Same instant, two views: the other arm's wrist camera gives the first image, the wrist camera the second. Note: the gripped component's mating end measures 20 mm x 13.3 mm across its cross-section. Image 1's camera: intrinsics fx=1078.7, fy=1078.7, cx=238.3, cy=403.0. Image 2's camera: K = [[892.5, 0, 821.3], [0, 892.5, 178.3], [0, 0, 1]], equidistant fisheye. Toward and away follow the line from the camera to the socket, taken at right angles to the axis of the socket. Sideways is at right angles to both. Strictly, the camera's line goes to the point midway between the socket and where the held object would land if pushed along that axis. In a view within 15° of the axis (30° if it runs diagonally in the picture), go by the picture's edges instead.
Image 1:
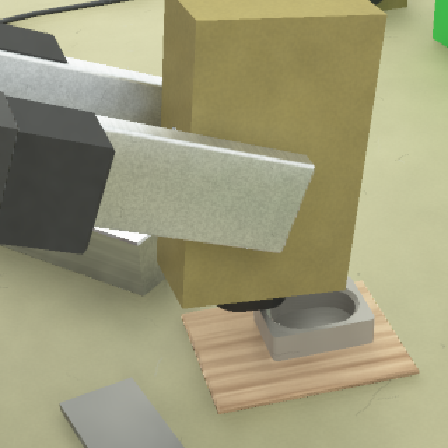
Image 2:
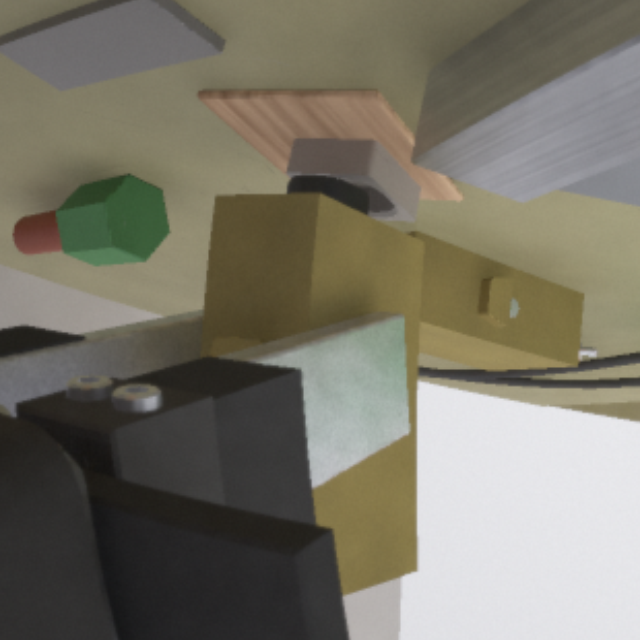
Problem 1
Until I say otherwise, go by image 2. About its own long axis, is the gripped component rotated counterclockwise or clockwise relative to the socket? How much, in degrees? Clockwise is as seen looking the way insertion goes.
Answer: Counterclockwise, 4°
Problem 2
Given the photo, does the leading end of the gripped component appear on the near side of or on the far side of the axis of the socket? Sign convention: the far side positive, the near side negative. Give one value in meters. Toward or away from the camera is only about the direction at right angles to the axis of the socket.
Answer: -0.016
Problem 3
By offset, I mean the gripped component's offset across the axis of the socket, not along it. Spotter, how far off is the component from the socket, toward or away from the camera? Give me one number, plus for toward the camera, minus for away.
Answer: +16 mm
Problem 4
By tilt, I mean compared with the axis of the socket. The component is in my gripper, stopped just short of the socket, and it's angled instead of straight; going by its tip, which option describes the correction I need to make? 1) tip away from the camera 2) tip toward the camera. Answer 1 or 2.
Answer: 1
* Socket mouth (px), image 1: (312, 305)
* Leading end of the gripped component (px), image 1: (248, 297)
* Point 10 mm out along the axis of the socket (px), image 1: (313, 273)
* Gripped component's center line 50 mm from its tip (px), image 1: (264, 112)
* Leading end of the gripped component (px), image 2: (329, 187)
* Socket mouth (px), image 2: (352, 198)
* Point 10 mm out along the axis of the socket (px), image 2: (344, 242)
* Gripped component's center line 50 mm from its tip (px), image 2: (314, 447)
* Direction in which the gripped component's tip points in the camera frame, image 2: [-0.02, -0.97, 0.25]
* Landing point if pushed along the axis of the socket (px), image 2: (333, 168)
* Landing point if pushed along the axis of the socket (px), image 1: (248, 310)
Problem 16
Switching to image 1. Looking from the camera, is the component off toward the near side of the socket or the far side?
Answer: Near side
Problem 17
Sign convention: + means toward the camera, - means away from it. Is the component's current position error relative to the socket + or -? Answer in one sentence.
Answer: The error is +.
